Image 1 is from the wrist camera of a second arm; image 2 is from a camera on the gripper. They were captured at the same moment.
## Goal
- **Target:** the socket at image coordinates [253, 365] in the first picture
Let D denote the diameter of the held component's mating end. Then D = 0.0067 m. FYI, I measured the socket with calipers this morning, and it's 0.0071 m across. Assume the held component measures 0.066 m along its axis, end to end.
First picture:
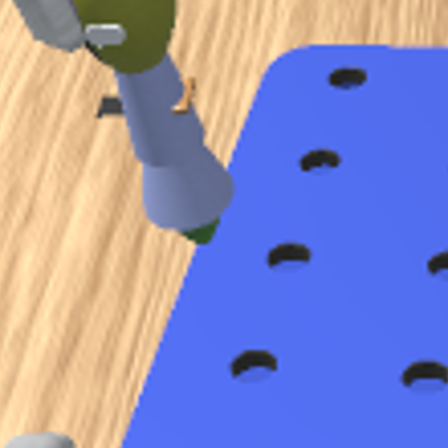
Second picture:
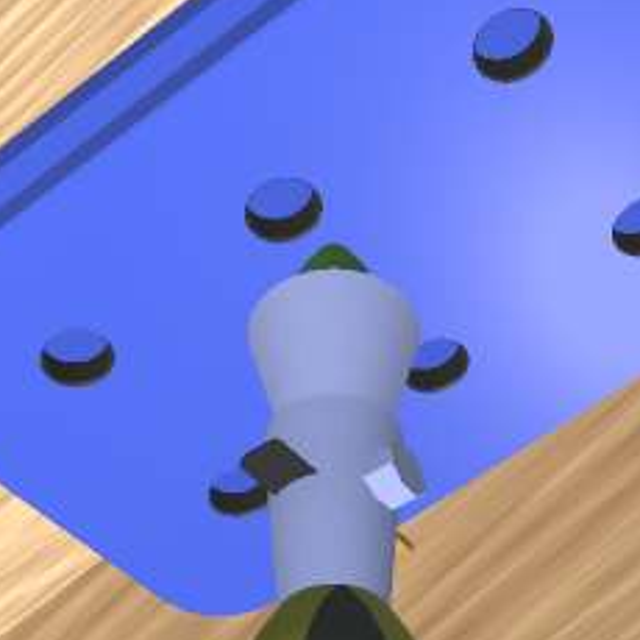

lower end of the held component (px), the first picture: [203, 237]
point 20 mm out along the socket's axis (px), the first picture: [237, 269]
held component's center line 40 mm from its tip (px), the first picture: [136, 49]
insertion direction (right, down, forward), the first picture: [0.05, 0.75, 0.66]
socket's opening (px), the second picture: [283, 211]
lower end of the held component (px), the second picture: [334, 258]
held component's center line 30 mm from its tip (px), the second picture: [334, 523]
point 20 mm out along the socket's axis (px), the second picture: [318, 341]
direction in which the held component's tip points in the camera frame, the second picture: [0.00, -0.77, 0.64]
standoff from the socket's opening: 20.5 mm
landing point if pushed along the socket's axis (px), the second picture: [295, 125]
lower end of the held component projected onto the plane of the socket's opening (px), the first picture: [221, 334]
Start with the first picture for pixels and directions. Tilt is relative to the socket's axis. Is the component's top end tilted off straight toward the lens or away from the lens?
Toward the lens, 8 degrees.
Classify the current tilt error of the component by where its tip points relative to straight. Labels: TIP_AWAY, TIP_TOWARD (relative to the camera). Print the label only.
TIP_AWAY
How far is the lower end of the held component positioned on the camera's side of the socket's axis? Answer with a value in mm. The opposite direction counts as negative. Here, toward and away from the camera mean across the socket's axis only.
-8.6
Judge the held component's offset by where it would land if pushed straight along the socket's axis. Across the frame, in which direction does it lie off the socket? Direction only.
left
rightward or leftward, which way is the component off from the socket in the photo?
leftward
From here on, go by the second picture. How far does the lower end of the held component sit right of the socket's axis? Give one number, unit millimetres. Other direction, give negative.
3.3
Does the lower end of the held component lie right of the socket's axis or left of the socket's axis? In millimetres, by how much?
right, 3.3 mm
